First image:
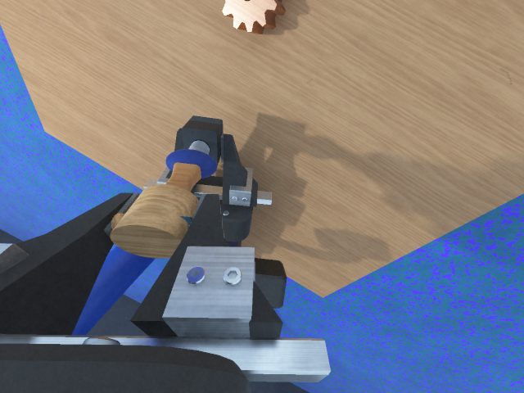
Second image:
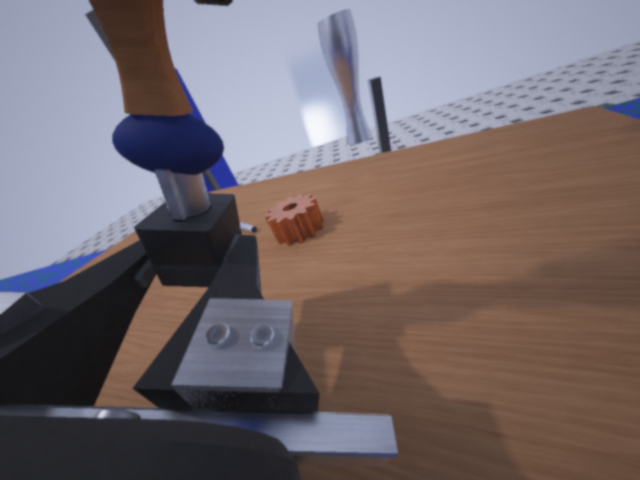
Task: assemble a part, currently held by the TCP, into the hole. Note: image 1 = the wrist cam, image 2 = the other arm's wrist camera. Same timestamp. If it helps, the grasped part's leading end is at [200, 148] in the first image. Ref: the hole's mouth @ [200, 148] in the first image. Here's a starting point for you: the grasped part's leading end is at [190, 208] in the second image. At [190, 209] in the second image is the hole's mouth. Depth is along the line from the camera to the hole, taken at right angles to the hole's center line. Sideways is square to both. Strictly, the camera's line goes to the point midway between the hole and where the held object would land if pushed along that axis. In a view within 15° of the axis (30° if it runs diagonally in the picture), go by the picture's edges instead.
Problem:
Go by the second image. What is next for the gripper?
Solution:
It's lined up and straight, so guide it straight in.

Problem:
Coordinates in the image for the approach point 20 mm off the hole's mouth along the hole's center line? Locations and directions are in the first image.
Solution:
[191, 164]

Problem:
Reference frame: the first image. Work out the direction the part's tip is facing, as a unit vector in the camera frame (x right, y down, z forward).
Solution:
[0.01, -0.64, 0.77]

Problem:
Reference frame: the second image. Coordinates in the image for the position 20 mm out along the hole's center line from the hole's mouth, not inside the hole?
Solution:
[170, 142]

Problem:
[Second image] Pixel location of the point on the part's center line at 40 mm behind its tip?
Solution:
[140, 46]

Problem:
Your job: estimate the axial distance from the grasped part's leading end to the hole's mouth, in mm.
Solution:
0.2 mm

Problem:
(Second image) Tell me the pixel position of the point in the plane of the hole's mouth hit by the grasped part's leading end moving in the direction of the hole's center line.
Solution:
[190, 209]

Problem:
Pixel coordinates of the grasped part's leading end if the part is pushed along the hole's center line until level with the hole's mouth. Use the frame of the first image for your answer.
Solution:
[200, 148]
